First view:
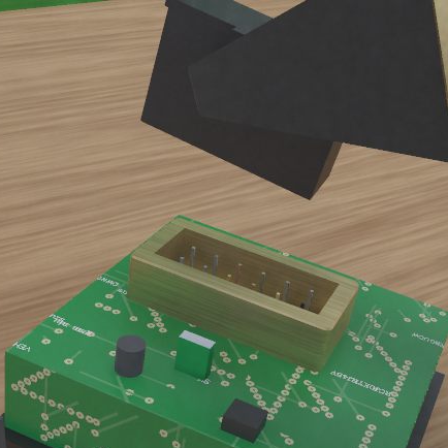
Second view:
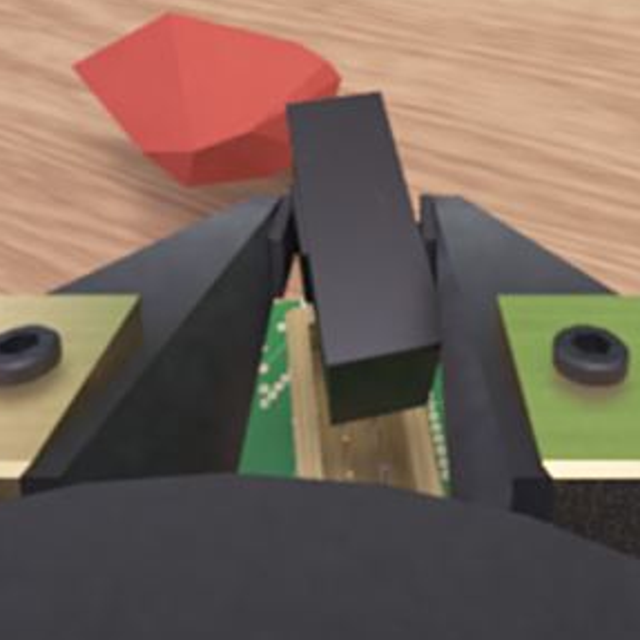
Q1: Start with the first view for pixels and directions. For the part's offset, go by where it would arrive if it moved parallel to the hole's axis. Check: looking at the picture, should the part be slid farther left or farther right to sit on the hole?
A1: Farther right
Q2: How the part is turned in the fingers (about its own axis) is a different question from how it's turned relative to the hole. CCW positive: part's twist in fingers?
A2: +12°
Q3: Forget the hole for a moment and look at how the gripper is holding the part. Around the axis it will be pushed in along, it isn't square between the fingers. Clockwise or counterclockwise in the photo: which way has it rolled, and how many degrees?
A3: counterclockwise, 12 degrees
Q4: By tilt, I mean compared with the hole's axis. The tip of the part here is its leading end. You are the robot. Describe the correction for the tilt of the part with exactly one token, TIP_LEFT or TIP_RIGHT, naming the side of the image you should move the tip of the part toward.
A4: TIP_RIGHT
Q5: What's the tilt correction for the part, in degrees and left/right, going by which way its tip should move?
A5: 8° right
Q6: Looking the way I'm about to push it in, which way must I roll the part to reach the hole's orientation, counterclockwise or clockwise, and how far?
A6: Clockwise, 3°.
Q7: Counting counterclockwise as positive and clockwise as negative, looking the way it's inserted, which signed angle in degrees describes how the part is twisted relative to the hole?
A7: 3°
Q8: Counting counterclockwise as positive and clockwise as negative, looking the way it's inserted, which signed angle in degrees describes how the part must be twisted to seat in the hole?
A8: -3°
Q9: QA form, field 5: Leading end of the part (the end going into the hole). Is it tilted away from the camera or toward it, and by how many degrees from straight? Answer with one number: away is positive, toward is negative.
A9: 2°
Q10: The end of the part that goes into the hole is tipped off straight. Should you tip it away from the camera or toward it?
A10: toward
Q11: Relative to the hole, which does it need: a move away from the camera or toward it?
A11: toward
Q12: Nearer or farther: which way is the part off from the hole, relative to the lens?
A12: Farther
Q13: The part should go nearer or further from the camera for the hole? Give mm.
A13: Nearer, 3 mm.
